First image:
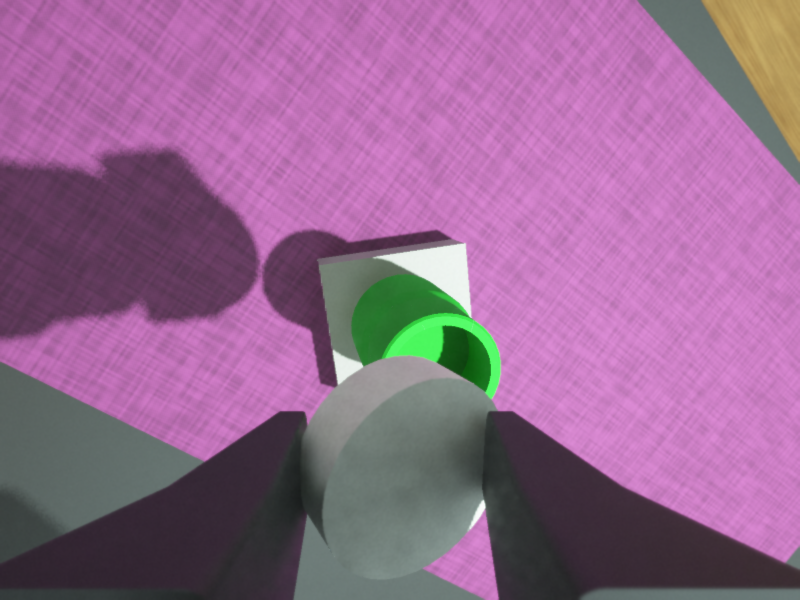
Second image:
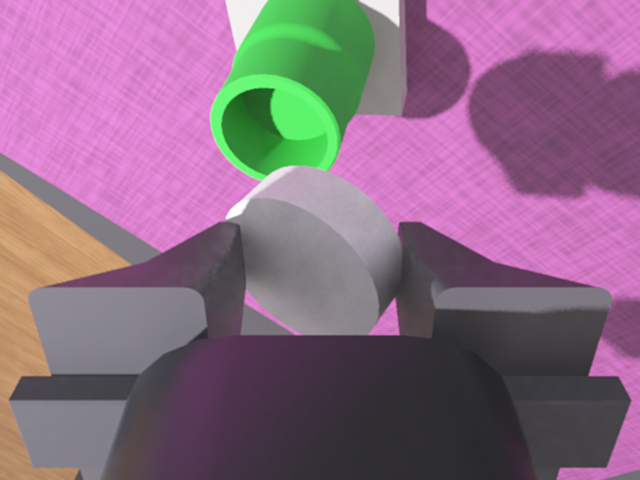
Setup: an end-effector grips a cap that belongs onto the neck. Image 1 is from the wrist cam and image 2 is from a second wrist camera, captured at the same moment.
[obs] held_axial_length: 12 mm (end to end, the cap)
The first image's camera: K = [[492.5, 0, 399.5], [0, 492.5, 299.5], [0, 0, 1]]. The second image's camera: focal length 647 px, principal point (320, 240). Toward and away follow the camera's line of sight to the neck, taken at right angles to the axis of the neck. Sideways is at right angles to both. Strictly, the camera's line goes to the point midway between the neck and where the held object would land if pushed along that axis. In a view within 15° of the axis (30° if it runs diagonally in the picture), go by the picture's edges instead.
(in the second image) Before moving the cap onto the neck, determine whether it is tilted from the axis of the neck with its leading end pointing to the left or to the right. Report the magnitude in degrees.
19 degrees right
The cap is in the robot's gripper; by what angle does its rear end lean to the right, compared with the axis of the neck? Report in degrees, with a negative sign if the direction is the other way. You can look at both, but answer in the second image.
-19
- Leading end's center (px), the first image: (388, 447)
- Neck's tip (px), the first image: (441, 375)
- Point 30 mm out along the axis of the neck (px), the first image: (482, 428)
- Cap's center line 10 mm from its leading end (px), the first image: (416, 473)
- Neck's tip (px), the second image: (274, 135)
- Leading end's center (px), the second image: (327, 240)
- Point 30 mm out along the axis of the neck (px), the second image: (240, 213)
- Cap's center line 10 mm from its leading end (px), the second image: (303, 268)
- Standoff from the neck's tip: 34 mm
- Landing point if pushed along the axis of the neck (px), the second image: (354, 147)
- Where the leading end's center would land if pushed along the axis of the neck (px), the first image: (364, 380)
